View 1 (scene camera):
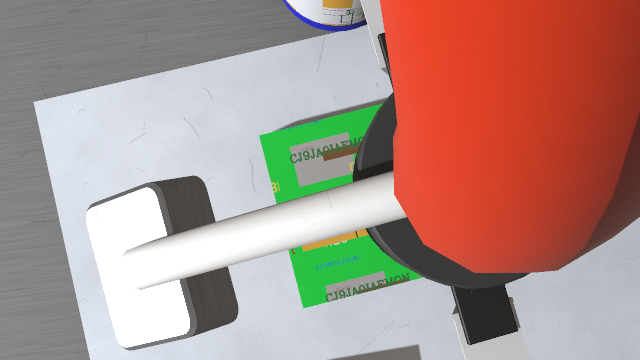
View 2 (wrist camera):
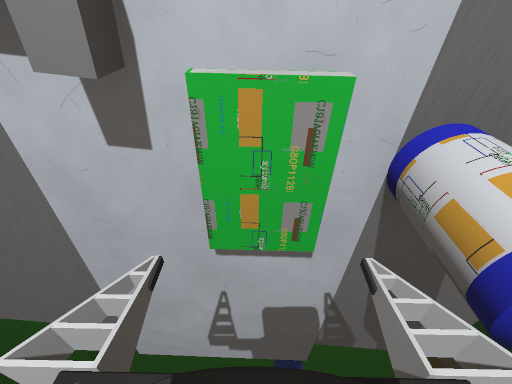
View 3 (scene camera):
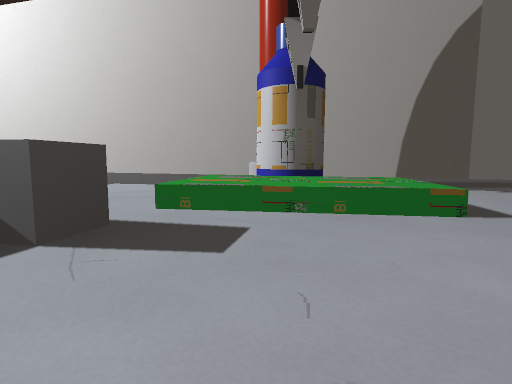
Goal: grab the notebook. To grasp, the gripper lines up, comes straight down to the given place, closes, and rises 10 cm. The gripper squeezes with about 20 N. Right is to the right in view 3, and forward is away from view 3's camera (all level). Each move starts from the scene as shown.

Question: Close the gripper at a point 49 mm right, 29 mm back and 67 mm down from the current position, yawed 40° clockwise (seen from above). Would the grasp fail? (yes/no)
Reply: yes

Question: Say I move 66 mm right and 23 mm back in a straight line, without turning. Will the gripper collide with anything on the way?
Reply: No.

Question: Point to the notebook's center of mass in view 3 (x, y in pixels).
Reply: [299, 190]

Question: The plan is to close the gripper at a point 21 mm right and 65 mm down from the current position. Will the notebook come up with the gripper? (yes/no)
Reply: yes

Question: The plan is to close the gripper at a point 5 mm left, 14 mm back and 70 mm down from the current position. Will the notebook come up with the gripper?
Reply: No.

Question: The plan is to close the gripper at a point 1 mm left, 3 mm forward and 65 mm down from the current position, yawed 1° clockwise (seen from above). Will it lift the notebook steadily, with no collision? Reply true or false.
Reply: true

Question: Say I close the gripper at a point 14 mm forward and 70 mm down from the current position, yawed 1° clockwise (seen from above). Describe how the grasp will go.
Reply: A finger hits the bottle on the way in.

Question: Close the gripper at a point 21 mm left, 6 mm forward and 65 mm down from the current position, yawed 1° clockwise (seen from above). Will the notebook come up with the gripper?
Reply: Yes.

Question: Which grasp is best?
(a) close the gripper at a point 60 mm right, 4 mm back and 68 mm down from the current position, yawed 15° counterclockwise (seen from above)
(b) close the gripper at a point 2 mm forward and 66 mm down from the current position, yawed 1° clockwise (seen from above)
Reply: (b)

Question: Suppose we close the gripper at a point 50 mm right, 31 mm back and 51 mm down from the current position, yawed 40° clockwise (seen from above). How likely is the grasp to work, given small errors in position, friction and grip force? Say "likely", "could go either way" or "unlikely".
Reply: unlikely
